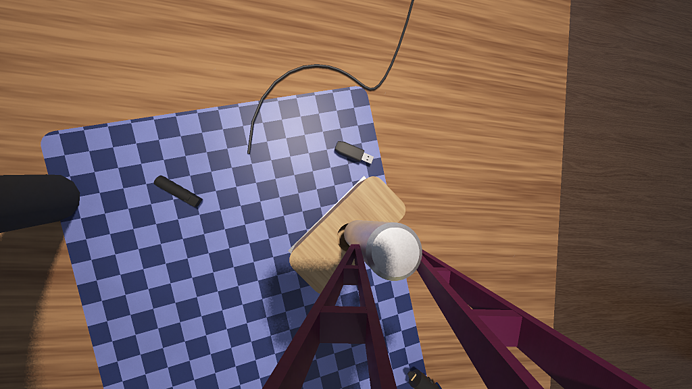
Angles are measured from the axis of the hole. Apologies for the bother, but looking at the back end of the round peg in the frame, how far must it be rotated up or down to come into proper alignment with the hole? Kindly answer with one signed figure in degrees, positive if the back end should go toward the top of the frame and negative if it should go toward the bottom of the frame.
-3°
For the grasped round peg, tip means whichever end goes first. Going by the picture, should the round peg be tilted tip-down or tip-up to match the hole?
tip-up
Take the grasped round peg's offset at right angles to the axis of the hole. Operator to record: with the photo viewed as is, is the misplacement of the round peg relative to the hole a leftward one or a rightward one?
Rightward
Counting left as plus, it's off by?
-4 mm
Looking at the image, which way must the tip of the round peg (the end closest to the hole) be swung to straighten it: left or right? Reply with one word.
left
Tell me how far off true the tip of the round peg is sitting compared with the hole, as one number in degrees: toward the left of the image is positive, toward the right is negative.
-2°
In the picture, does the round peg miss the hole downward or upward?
It misses upward in the picture.
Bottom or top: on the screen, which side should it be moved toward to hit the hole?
bottom
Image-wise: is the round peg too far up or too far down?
Too far up
